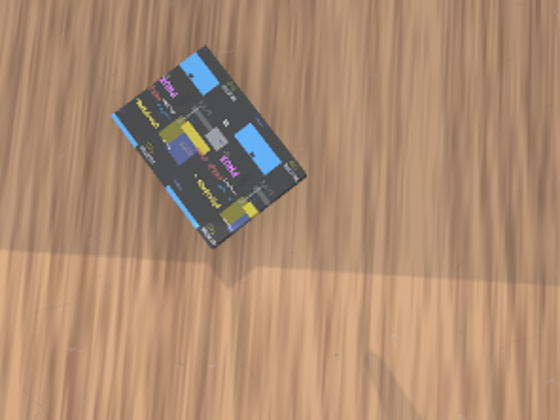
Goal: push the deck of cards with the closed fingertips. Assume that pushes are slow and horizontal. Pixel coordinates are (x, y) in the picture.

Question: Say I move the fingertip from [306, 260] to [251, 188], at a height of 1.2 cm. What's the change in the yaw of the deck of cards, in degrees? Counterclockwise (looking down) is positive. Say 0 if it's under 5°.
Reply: 0
